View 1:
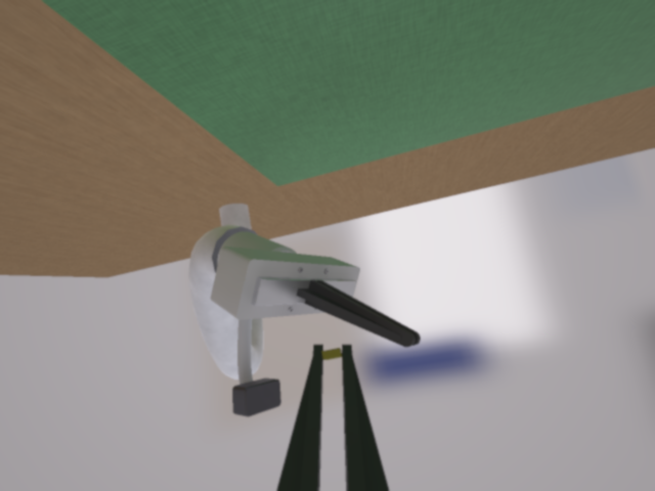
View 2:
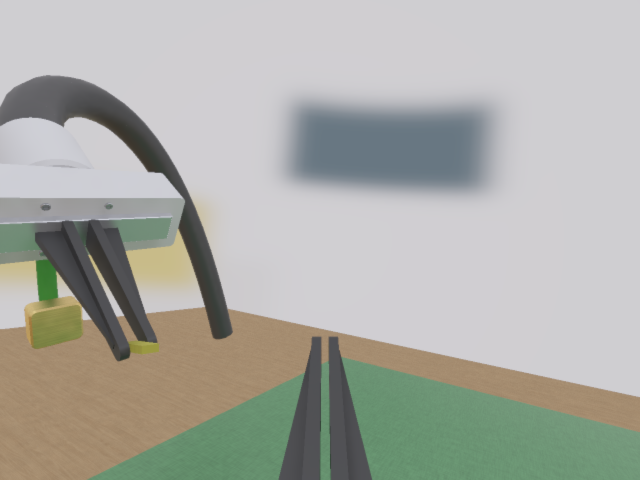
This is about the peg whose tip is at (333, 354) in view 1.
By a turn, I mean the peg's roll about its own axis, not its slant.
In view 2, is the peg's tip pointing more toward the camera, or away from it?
Toward
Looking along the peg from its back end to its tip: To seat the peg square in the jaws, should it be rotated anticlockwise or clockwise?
Clockwise
